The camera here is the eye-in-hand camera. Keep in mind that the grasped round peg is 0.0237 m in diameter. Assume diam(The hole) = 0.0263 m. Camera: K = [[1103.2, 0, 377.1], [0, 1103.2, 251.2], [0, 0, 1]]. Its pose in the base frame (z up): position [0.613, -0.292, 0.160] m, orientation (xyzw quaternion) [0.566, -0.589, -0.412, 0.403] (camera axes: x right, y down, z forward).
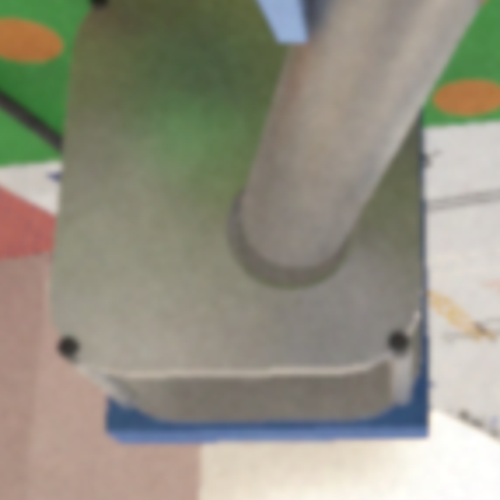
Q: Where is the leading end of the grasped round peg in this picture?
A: [295, 216]

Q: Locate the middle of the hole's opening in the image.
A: [292, 226]

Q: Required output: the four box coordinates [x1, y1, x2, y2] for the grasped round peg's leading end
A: [240, 166, 347, 267]

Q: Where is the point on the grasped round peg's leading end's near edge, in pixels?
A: [309, 266]

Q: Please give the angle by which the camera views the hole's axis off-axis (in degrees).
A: 22

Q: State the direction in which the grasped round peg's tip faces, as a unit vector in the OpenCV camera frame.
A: [-0.23, 0.34, 0.91]

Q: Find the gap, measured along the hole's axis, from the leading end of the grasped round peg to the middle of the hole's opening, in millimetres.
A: 6.4

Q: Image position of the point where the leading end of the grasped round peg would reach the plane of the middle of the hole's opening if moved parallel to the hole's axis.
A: [298, 226]

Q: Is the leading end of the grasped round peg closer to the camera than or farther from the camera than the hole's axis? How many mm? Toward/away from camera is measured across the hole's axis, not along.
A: 0.5 mm closer

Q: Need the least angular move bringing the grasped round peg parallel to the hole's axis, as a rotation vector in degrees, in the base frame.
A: [0, -1, 15]

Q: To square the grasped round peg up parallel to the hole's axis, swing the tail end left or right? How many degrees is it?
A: 15° left

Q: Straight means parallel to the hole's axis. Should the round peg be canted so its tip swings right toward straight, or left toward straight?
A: Right

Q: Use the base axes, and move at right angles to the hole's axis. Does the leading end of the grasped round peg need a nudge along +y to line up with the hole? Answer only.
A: yes

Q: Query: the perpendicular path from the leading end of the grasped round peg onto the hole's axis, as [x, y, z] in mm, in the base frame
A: [0.0, 1.3, -0.1]

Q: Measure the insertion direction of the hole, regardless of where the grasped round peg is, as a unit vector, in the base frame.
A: [-1.00, 0.00, 0.00]
